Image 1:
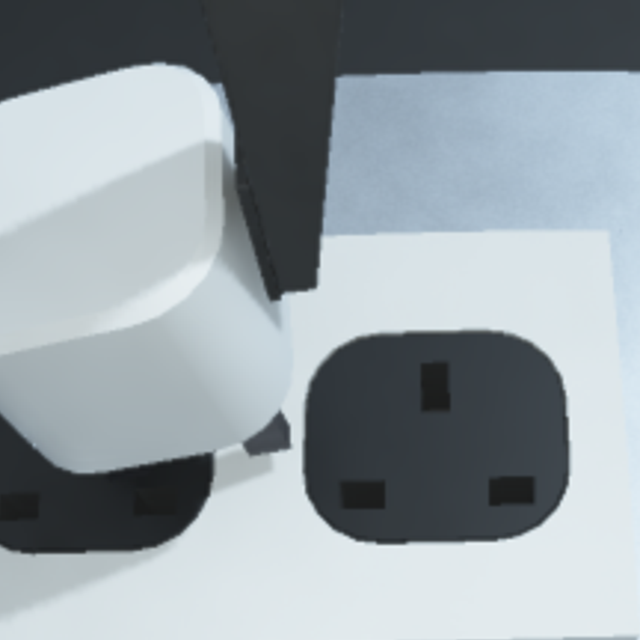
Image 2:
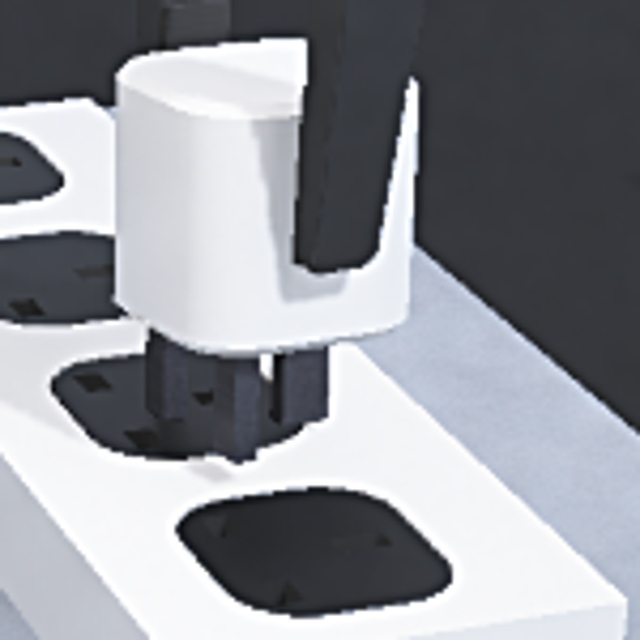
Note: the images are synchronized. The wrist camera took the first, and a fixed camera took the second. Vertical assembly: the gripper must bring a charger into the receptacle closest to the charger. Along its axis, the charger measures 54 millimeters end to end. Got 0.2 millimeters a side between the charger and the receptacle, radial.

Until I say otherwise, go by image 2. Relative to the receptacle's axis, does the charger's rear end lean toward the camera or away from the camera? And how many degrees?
away, 6.2°
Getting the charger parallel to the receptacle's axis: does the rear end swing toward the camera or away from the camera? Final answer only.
toward
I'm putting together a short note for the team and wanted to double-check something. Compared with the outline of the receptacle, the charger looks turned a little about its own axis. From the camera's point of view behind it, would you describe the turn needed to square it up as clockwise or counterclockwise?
Clockwise
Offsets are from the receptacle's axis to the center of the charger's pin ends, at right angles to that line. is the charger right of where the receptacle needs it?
yes
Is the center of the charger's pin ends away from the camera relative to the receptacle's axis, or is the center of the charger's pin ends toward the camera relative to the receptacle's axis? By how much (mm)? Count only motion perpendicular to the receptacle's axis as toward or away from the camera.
toward, 13 mm
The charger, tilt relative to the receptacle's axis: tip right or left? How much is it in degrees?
right, 1.1°
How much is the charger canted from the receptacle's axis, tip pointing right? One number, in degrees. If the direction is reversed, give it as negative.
1.1
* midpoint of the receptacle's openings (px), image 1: (90, 445)
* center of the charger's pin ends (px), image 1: (197, 397)
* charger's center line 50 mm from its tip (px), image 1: (71, 212)
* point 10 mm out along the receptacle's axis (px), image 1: (71, 419)
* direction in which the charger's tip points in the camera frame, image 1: [0.10, 0.31, 0.94]
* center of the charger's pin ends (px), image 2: (255, 428)
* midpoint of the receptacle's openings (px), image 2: (175, 402)
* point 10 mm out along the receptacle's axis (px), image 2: (178, 342)
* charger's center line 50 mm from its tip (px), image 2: (265, 97)
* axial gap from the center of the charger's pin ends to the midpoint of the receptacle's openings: 2 mm
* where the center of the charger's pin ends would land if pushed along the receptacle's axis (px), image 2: (254, 441)
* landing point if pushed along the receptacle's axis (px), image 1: (200, 404)
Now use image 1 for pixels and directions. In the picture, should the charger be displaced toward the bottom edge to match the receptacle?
Yes
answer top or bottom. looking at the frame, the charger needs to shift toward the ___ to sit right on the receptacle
bottom
